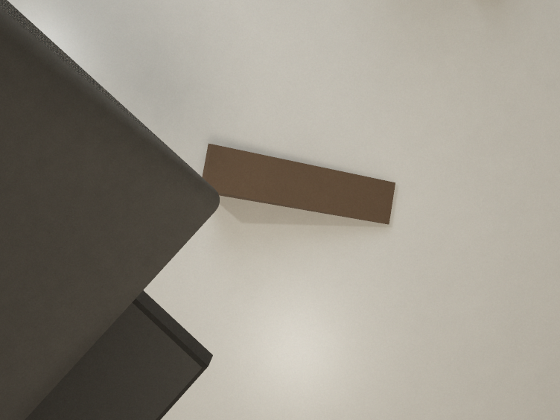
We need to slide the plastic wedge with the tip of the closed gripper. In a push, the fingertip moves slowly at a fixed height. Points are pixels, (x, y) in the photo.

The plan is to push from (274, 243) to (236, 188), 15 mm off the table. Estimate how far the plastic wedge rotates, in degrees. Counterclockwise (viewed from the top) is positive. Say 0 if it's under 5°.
-10
